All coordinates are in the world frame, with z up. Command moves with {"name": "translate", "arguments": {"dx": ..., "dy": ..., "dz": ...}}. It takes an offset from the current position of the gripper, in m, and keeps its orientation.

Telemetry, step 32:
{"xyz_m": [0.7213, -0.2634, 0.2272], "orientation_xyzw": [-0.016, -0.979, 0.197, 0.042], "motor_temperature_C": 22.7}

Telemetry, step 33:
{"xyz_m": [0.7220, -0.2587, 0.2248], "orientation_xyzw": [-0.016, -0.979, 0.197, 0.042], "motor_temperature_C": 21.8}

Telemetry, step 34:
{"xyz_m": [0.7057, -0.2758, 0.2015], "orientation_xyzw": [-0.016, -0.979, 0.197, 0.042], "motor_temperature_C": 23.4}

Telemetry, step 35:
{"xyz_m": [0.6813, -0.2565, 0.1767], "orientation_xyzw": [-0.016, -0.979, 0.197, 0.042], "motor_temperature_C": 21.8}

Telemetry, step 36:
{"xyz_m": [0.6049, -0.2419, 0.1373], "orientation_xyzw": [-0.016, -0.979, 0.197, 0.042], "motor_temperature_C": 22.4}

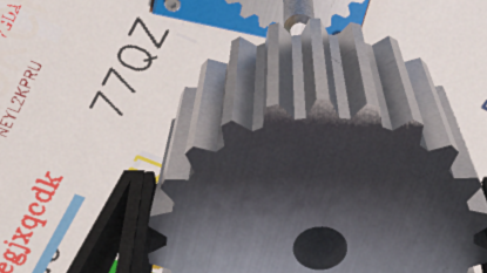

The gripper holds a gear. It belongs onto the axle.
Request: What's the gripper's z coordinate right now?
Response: 0.1373
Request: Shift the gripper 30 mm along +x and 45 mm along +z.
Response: {"name": "translate", "arguments": {"dx": 0.0300, "dy": 0.0000, "dz": 0.0450}}
